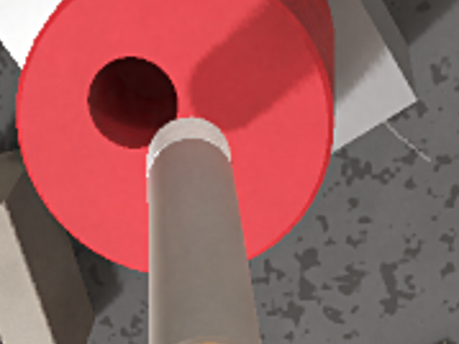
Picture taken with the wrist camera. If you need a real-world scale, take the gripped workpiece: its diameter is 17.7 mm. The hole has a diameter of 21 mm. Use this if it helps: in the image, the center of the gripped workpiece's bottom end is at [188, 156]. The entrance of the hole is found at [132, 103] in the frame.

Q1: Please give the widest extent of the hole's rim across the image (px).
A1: 94
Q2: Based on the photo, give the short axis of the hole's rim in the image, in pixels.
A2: 88
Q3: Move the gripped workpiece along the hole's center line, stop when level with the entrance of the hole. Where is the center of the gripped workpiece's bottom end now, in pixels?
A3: [198, 124]
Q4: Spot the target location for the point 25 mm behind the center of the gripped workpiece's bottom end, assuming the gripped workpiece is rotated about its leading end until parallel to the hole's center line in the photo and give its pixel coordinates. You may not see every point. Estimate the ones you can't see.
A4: [175, 204]
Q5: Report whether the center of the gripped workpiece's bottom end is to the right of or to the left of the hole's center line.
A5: right
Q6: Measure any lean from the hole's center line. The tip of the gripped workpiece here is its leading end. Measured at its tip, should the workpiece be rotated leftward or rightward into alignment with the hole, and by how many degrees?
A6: Rightward, 7.5°
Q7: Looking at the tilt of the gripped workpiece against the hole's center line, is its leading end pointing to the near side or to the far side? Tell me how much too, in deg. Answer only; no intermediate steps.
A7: 2.9 deg to the far side
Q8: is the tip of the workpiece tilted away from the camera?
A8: yes
